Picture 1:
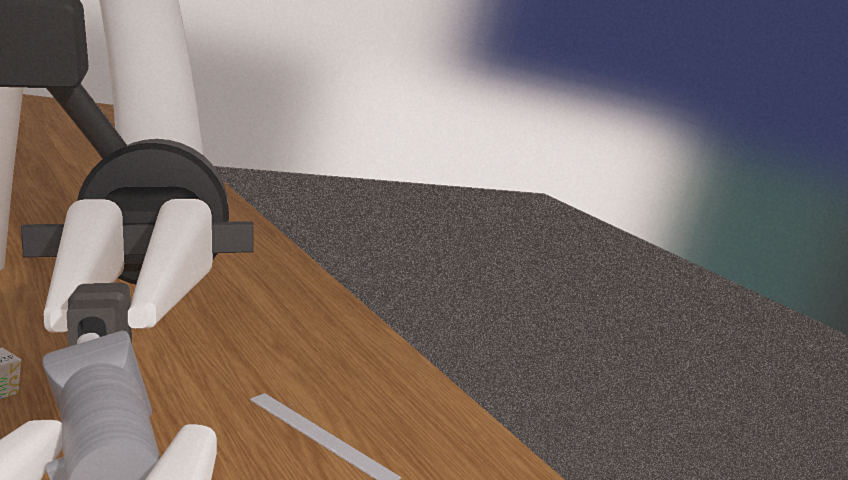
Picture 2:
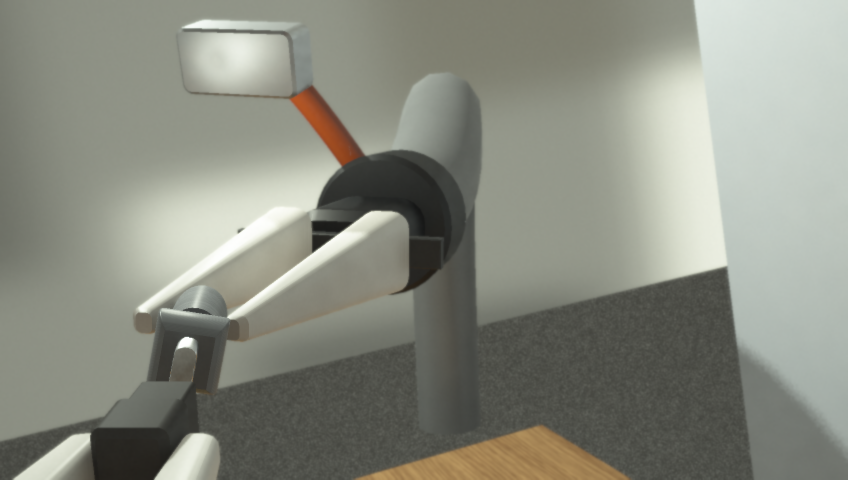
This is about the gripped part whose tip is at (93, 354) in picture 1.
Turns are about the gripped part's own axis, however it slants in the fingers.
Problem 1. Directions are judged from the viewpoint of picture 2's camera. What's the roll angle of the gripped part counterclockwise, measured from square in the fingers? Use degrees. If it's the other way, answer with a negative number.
-11
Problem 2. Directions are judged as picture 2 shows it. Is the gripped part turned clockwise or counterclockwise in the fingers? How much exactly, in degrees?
Clockwise, 11 degrees
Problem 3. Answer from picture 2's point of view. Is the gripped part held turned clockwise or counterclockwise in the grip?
Clockwise
